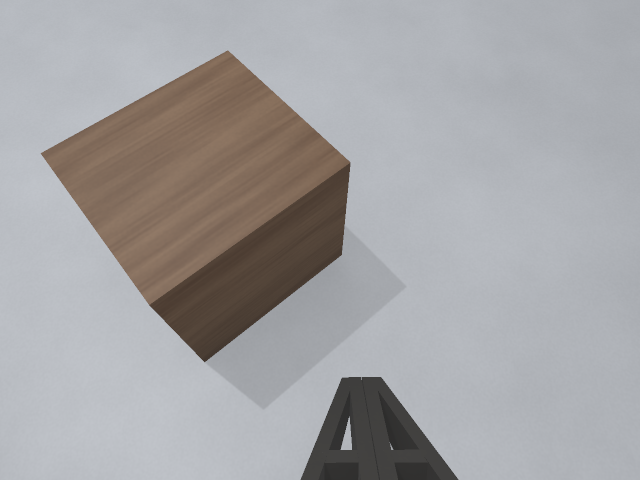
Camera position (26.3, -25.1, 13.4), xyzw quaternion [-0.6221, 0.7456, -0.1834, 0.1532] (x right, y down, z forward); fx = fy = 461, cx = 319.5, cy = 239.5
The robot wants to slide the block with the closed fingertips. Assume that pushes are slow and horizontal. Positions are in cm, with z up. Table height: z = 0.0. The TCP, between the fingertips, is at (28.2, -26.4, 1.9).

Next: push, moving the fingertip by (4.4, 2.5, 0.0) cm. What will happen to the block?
It slides along with almost no turn.

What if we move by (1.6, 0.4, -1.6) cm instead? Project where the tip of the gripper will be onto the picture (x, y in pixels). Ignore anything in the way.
(330, 342)
